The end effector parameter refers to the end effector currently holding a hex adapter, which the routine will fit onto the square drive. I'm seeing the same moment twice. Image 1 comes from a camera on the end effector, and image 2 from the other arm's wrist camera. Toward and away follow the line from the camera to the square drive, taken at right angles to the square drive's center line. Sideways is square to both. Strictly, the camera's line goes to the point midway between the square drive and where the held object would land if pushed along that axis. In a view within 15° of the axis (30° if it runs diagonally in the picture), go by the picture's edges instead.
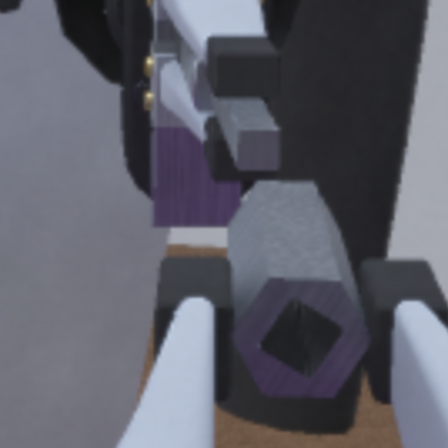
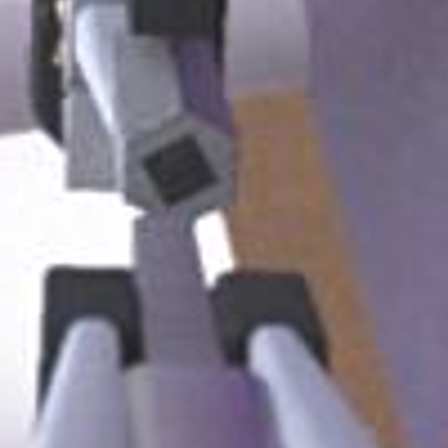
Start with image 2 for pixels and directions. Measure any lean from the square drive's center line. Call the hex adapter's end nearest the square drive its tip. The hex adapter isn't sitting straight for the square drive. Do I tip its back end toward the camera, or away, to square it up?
Away

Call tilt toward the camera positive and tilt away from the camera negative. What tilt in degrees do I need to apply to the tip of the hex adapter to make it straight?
+5.0°

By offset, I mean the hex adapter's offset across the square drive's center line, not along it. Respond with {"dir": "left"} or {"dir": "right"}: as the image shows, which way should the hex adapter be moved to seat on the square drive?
{"dir": "left"}

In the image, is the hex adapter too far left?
No

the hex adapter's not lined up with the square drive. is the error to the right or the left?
to the right
